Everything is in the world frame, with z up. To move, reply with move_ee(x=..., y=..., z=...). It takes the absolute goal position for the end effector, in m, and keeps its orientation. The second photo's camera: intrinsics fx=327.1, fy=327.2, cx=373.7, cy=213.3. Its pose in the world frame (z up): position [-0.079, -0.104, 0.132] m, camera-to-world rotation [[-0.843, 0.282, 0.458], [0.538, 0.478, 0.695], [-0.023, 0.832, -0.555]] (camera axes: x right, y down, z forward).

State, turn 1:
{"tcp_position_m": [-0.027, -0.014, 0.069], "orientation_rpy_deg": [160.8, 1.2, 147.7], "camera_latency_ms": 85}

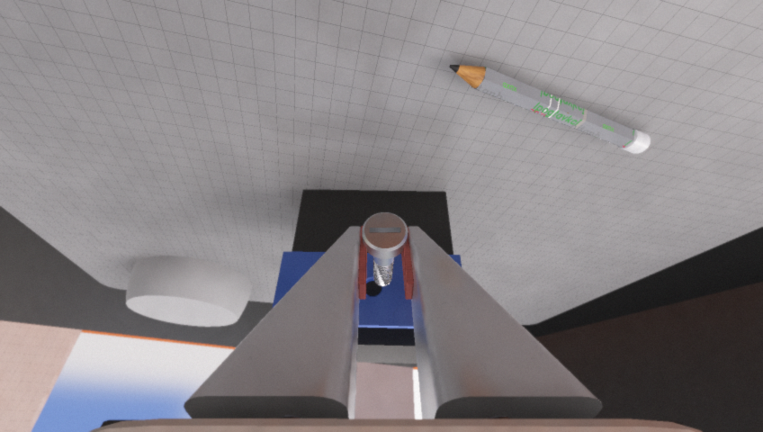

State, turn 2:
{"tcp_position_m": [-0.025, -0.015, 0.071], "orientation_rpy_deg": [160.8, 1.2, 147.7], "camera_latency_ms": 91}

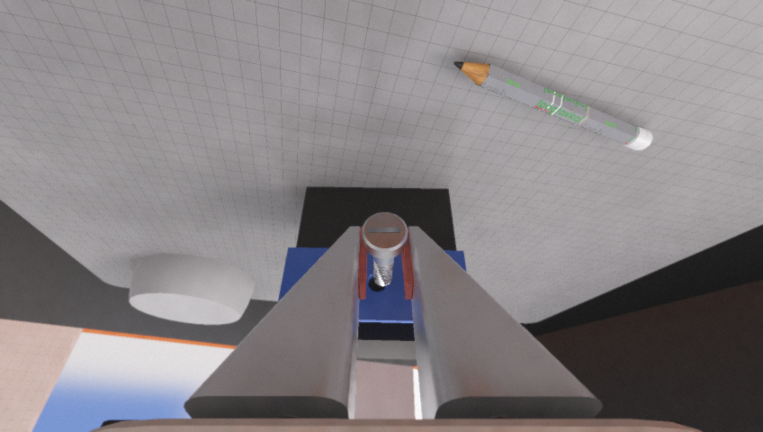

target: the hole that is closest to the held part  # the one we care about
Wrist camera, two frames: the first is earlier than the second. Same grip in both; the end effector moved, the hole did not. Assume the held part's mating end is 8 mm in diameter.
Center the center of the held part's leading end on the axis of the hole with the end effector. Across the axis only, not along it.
move_ee(x=-0.023, y=-0.016, z=0.069)

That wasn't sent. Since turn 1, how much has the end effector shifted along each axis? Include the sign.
[0.002, -0.001, 0.002]

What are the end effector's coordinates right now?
[-0.025, -0.015, 0.071]
